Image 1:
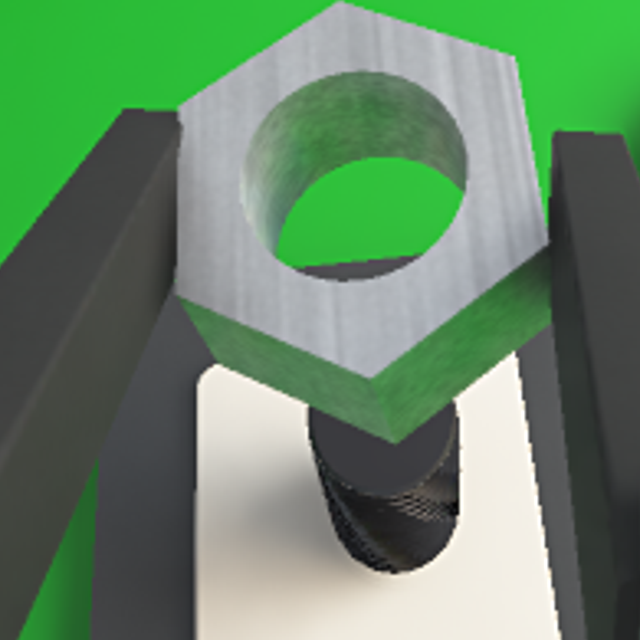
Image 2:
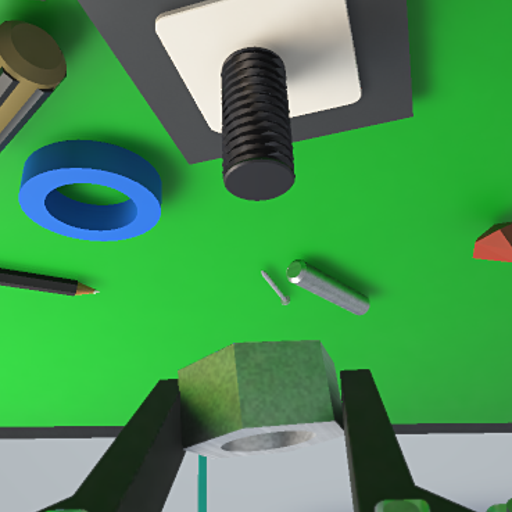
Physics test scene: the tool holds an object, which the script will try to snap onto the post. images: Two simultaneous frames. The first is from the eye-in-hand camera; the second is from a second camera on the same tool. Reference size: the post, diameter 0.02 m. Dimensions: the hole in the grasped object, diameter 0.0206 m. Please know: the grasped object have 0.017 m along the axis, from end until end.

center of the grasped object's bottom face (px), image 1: (378, 251)
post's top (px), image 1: (382, 414)
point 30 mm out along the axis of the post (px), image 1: (368, 323)
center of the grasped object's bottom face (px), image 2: (258, 365)
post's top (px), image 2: (259, 182)
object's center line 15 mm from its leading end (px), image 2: (267, 432)
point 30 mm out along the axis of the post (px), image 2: (264, 284)
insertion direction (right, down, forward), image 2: [-0.05, -0.90, 0.44]
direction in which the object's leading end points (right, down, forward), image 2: [-0.13, -0.88, 0.45]
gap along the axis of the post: 51 mm
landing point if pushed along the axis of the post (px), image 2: (250, 182)
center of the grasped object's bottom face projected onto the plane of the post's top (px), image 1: (399, 420)
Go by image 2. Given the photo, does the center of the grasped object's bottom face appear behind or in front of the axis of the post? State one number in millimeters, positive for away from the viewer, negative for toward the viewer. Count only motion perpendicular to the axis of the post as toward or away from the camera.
0
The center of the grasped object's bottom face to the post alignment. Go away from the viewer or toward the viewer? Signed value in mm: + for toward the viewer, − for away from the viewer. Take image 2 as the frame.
0
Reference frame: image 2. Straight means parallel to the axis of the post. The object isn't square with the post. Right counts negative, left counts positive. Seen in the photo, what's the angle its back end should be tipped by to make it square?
5°
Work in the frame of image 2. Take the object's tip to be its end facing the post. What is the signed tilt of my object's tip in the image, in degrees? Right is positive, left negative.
-5°
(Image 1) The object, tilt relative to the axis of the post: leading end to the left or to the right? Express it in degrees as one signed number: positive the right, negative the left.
5
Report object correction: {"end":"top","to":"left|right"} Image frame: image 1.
{"end":"top","to":"right"}
